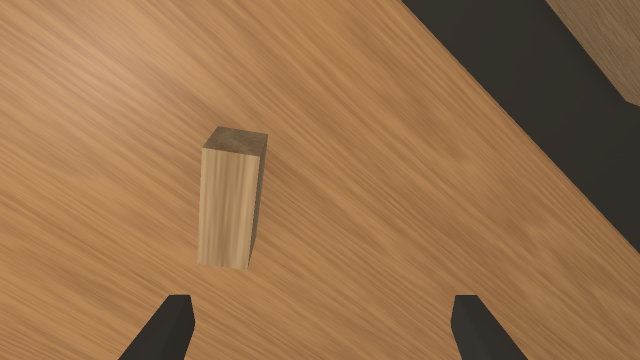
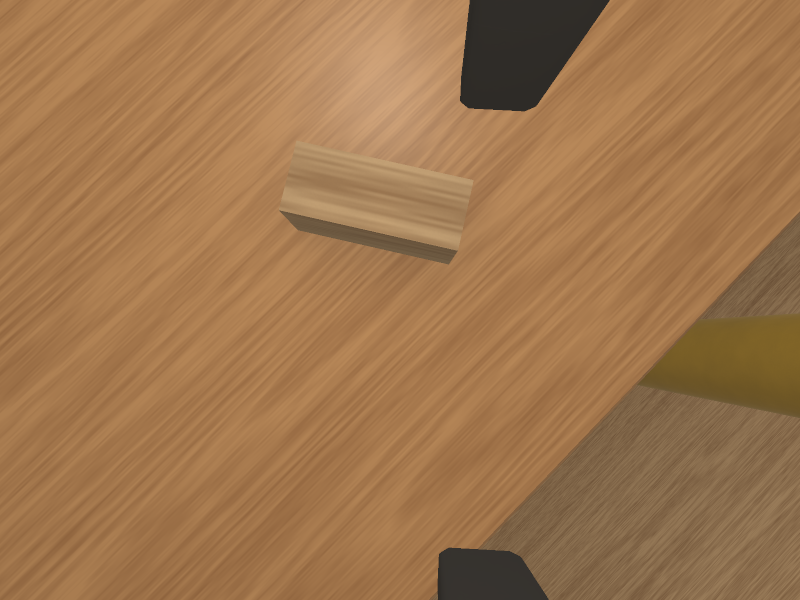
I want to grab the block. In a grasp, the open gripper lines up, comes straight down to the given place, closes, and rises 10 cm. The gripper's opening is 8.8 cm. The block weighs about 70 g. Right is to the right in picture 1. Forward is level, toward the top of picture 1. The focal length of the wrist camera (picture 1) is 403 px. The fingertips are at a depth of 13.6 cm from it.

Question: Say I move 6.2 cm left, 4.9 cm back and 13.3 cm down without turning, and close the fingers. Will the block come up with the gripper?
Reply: Yes.
